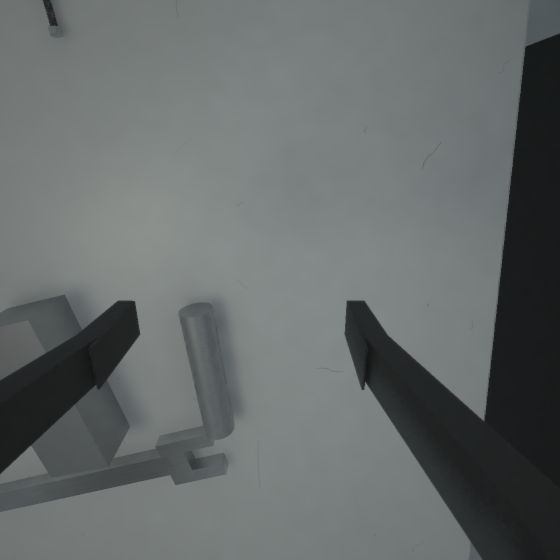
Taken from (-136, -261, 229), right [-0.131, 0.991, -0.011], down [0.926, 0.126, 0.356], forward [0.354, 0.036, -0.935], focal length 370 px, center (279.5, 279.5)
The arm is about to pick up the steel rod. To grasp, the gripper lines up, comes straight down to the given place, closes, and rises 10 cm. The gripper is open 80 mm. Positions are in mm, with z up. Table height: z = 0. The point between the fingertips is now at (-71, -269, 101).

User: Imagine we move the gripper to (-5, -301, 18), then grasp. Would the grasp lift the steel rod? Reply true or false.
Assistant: false

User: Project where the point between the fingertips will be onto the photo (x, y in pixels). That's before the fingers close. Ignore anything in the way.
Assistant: (196, 344)

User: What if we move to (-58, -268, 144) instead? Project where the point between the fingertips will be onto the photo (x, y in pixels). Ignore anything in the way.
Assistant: (222, 425)

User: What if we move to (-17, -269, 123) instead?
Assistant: (222, 468)

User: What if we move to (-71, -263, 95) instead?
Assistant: (257, 312)

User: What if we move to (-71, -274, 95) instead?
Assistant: (231, 309)
